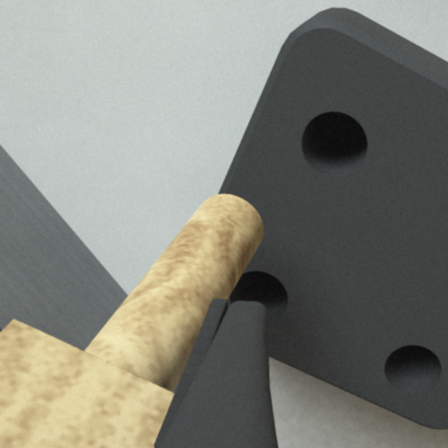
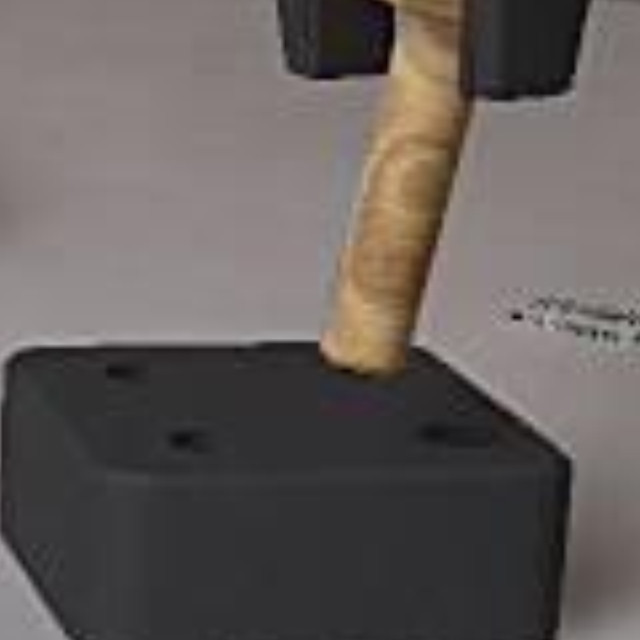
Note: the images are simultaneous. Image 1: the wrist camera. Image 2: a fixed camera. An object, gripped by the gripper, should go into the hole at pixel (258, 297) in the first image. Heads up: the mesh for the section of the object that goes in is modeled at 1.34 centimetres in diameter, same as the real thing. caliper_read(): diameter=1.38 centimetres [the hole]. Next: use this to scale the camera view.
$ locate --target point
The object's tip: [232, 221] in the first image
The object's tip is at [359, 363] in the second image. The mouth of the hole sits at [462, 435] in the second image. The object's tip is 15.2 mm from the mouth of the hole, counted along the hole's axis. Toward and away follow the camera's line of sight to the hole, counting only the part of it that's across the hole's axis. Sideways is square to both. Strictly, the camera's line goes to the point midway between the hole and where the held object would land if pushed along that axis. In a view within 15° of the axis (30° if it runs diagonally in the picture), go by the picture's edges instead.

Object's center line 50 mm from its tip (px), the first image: [110, 399]
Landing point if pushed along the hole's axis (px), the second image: [352, 460]
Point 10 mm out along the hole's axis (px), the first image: [249, 318]

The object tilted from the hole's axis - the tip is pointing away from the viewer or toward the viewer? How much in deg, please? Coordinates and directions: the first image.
Toward, 10°

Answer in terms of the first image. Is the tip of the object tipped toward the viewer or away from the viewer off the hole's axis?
Toward
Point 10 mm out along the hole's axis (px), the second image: [467, 374]
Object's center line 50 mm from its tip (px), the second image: [443, 41]
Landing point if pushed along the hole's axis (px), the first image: [249, 196]
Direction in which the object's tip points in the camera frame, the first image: [0.17, -0.55, 0.82]
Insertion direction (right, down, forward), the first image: [0.05, -0.43, 0.90]

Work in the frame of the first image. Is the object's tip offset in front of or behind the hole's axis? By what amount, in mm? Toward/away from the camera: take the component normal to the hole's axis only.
In front, 21.6 mm

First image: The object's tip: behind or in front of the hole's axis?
In front

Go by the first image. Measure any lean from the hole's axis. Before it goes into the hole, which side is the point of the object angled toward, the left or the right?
It's angled toward the right.

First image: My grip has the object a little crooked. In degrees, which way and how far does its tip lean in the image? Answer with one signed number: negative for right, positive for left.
-2°

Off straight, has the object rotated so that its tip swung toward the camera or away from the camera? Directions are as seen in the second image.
Toward the camera

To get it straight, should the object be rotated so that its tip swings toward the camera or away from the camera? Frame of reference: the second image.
Away from the camera
